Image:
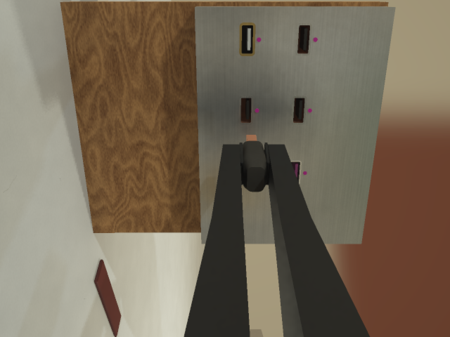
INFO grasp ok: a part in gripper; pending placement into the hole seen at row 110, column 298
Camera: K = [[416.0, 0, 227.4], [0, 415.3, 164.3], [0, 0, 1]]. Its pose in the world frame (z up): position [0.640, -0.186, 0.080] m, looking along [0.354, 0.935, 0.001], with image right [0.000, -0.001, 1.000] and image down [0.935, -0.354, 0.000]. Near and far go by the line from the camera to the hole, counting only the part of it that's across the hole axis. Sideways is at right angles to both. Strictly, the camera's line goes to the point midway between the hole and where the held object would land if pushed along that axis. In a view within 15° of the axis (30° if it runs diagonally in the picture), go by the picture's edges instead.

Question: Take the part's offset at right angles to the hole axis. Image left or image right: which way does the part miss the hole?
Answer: Image left
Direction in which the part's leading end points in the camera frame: [0.00, -0.38, 0.92]
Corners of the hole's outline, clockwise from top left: (294, 97), (305, 97), (303, 122), (293, 122)
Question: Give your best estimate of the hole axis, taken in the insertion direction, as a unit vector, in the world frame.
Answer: [-0.03, 1.00, 0.00]
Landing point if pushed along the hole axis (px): (249, 136)
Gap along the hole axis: 0.015 m
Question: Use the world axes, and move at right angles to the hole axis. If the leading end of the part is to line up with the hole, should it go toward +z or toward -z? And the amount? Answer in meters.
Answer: 0.024 m +z
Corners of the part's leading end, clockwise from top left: (246, 134), (255, 134), (255, 158), (245, 158)
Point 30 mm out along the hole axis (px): (310, 129)
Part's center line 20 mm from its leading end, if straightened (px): (253, 162)
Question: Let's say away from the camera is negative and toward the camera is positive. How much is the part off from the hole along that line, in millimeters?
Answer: -4 mm
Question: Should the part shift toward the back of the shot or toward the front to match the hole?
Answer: Toward the front
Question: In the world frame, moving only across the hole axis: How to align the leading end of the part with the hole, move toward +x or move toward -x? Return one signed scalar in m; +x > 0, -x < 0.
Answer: -0.013
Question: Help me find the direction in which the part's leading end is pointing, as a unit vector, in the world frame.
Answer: [-0.03, 1.00, 0.00]
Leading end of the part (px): (250, 146)
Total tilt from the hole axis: 0°
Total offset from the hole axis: 0.027 m
